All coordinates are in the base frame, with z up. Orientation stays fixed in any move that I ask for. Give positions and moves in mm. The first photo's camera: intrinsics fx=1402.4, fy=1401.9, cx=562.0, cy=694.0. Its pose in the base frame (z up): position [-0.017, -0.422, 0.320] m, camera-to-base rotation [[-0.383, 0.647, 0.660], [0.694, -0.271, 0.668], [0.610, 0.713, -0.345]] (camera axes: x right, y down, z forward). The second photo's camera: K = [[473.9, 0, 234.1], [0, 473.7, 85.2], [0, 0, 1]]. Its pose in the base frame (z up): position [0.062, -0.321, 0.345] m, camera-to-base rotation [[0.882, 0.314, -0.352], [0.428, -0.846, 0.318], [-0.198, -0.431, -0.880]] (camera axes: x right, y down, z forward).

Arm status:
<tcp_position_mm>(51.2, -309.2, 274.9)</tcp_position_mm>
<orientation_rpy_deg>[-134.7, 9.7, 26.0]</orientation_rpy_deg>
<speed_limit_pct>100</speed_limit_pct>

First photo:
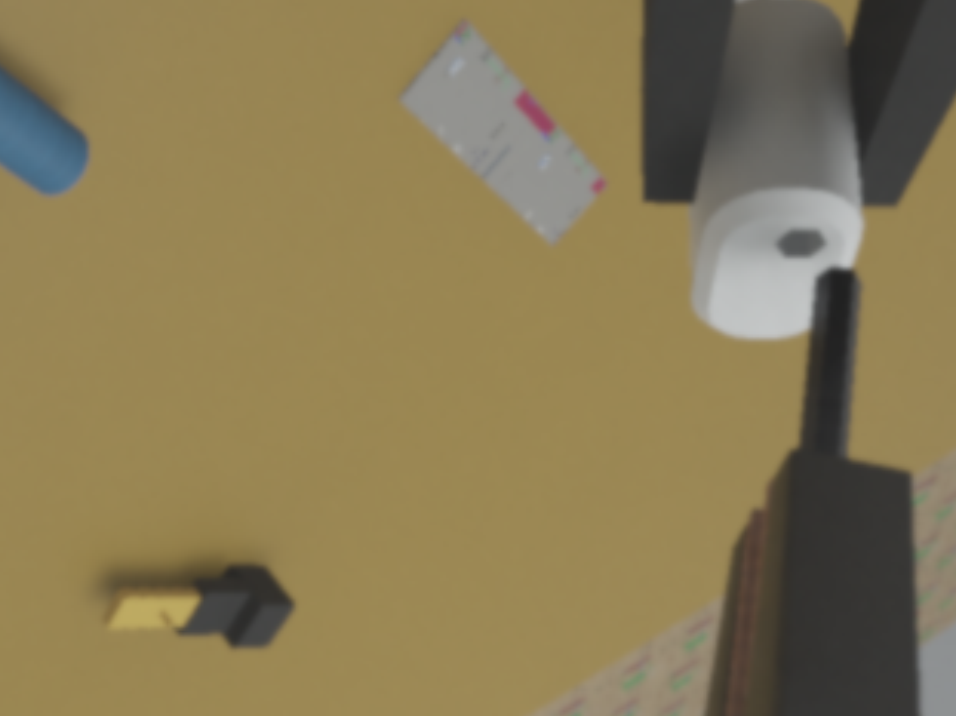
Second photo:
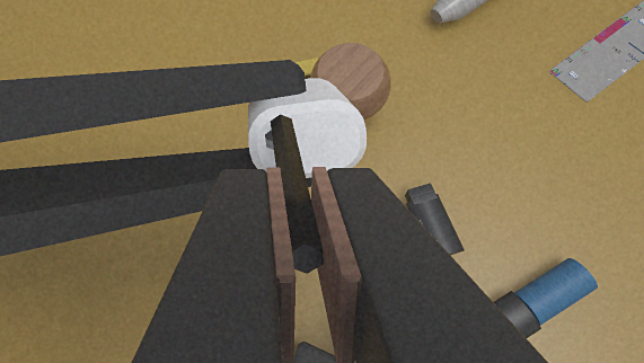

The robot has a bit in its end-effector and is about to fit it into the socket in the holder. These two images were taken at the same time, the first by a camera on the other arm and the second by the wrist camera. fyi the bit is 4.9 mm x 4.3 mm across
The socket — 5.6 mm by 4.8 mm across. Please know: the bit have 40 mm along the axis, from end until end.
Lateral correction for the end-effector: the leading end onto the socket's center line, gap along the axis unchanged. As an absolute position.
(51.7, -312.6, 272.6)
